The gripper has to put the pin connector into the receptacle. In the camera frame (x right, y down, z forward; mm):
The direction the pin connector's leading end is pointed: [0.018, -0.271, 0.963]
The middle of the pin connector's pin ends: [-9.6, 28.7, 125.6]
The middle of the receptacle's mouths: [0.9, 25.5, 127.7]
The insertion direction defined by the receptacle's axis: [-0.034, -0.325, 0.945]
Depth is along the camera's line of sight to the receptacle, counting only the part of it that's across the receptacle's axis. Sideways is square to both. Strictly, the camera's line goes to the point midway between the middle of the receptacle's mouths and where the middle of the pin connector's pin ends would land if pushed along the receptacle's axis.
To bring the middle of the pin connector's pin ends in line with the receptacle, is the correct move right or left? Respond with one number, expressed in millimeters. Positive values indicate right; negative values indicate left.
+11
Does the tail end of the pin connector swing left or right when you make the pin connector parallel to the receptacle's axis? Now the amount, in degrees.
Right, 3°
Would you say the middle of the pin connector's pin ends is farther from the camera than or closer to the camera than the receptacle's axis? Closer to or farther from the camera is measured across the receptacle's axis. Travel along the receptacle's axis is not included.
Farther
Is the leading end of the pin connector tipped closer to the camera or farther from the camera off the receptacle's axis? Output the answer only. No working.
Farther
